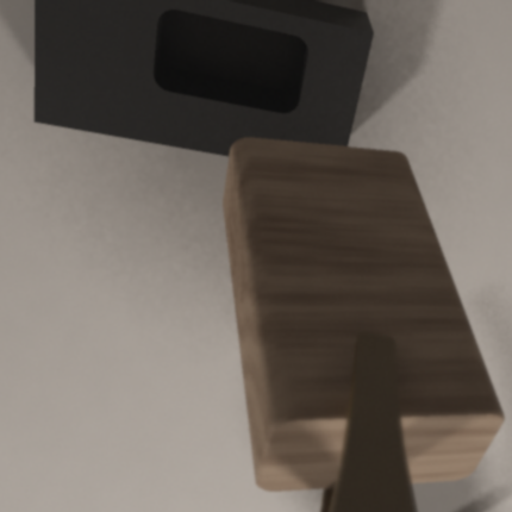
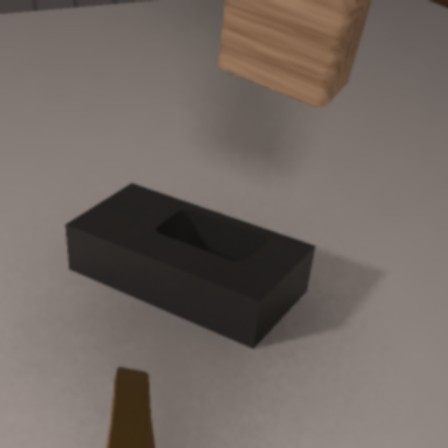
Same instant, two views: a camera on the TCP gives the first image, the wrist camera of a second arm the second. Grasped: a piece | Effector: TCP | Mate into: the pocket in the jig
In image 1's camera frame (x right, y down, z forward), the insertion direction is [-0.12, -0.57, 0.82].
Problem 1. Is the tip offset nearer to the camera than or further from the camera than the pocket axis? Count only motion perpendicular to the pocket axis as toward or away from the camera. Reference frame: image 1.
Further

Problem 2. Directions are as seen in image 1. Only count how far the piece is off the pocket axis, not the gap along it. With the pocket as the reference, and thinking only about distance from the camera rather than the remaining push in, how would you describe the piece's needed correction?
Closer to the camera

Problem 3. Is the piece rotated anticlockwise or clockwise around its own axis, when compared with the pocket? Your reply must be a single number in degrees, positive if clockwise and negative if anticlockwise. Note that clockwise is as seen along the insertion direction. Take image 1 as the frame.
-1

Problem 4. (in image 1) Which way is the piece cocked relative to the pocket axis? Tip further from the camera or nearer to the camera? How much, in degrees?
Nearer, 12°

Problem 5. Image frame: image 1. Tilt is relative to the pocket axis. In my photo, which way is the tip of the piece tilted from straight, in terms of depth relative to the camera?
Toward the camera

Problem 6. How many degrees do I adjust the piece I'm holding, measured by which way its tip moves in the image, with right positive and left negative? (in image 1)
8°

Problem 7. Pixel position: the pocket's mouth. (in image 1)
[231, 63]

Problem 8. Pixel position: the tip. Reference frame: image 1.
[315, 182]

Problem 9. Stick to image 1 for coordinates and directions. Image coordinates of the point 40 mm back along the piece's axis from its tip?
[348, 315]

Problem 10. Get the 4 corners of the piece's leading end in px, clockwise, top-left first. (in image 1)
[234, 136], [408, 152], [386, 221], [223, 211]

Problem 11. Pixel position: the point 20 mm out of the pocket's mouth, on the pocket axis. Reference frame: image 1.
[227, 88]

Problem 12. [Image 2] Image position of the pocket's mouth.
[210, 234]

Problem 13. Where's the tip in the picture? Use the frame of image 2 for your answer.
[282, 72]

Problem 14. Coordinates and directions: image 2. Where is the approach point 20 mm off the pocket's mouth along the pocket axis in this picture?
[214, 188]

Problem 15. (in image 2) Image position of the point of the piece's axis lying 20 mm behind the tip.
[294, 11]

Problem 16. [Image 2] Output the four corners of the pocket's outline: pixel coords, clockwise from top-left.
[151, 230], [183, 207], [270, 237], [241, 264]

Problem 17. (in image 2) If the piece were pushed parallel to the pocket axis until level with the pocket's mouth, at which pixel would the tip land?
[259, 251]

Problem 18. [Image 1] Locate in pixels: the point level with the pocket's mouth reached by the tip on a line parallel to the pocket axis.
[307, 79]

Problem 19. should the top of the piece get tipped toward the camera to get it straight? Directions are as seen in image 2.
no

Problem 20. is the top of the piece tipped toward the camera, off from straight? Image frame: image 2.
yes

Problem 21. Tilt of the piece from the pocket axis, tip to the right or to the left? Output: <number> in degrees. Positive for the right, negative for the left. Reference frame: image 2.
-3

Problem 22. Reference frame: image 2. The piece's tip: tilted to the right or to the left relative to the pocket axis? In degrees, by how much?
Left, 3°
